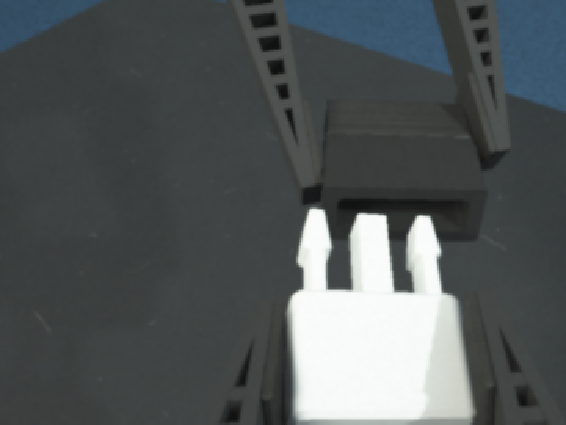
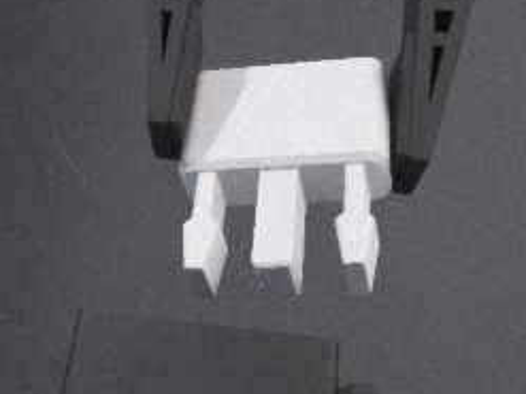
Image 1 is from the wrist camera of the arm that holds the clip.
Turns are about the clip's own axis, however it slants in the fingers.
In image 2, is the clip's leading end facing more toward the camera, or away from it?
toward
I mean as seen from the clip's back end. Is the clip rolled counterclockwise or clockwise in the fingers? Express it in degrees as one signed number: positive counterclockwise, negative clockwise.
-15
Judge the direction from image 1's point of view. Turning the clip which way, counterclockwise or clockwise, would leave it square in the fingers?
counterclockwise
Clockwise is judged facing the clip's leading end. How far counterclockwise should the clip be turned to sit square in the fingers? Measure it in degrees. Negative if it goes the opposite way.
-15
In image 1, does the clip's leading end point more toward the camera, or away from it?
away
